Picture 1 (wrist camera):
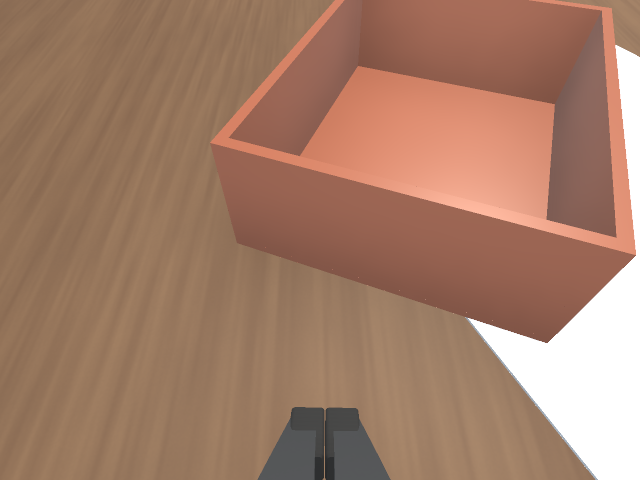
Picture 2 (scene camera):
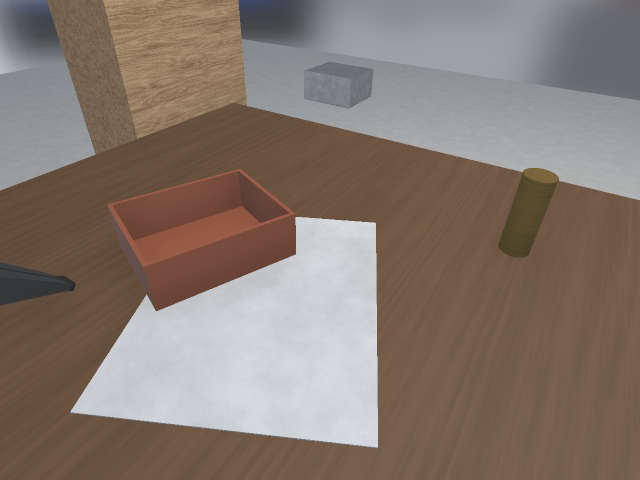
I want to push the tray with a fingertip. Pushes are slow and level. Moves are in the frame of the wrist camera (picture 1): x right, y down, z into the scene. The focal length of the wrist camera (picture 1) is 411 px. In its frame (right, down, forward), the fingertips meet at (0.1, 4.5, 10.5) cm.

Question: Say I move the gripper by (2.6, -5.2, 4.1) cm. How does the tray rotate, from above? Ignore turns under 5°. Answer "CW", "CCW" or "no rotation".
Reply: no rotation
